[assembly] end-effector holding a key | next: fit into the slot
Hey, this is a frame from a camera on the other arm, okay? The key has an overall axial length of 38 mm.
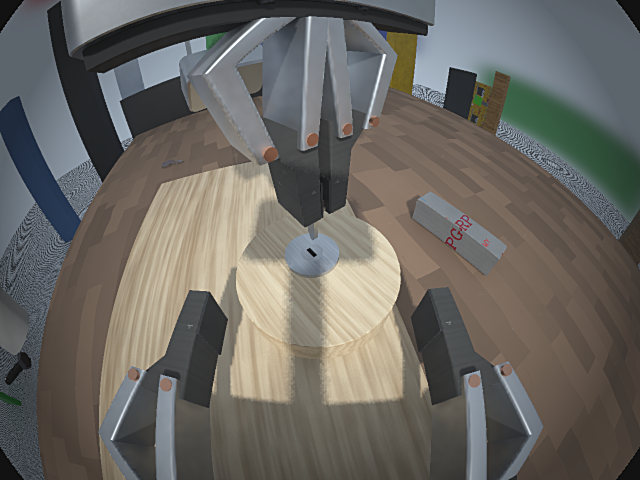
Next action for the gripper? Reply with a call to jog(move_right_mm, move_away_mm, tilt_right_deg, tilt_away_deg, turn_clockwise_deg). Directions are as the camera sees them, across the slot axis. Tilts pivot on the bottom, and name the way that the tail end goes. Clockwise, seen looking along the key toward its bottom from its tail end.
jog(-1.4, -4.2, 0, 0, 0)

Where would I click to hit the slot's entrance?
(311, 252)

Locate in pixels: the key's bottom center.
(313, 238)

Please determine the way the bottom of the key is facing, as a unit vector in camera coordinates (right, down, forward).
[0.03, 0.68, 0.73]

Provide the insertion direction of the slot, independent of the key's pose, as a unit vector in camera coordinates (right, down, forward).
[0.03, 0.68, 0.73]

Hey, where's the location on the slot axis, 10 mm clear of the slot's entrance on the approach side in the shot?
(310, 240)

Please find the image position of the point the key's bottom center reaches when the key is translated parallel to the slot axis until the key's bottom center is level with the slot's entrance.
(313, 246)
